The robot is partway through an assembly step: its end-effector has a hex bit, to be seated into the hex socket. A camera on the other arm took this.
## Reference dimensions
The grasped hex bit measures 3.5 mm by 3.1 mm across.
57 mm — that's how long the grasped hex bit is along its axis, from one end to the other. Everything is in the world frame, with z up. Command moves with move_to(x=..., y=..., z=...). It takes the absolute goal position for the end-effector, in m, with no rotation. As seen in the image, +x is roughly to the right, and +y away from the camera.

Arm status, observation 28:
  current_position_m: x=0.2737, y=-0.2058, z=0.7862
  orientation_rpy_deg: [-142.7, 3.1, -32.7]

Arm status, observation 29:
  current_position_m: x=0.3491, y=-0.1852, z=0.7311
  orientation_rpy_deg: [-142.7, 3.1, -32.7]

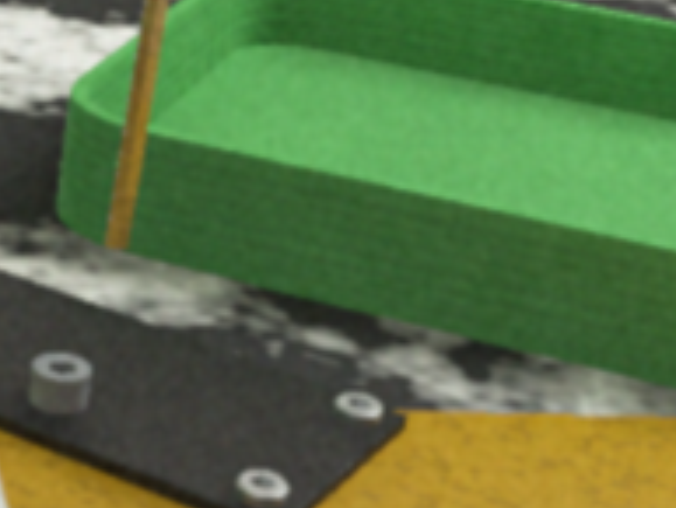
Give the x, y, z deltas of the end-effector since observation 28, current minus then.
x=0.0754, y=0.0206, z=-0.0551
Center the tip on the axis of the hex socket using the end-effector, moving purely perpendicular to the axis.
move_to(x=0.3426, y=-0.1951, z=0.7311)
